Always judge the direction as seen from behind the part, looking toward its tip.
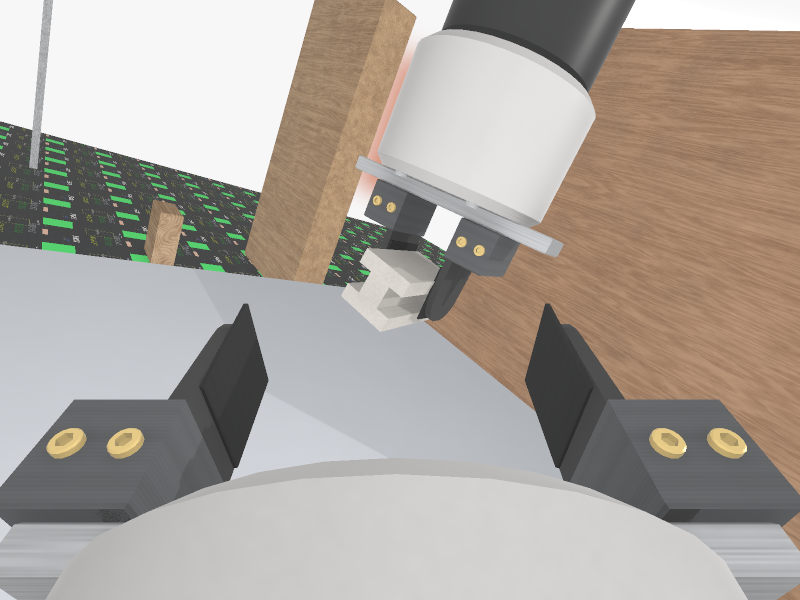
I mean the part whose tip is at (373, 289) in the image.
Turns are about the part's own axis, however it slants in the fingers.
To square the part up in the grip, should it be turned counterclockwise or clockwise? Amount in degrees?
Clockwise, 9.3 deg

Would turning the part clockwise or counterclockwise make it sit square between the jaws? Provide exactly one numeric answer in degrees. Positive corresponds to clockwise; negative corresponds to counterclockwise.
9.3
